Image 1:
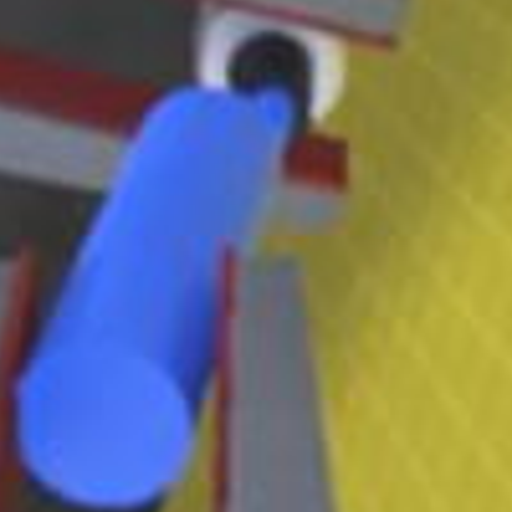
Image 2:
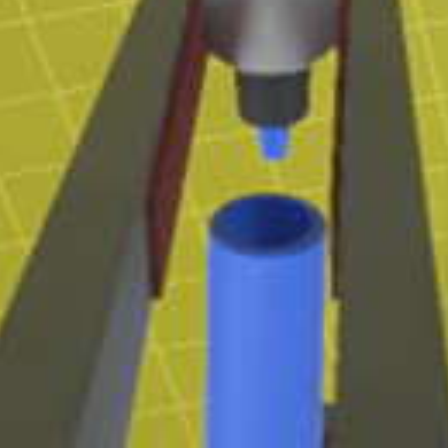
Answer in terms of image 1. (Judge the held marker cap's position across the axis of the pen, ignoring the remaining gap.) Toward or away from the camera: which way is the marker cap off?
Toward the camera
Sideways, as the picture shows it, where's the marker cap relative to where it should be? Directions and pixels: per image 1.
Too far left
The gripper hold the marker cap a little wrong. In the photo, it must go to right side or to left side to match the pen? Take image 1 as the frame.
Right side
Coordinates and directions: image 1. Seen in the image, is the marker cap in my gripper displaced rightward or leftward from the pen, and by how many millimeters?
Leftward, 4.7 mm
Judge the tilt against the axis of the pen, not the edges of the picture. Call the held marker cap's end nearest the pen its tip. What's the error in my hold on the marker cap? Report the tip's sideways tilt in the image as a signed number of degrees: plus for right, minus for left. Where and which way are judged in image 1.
9°
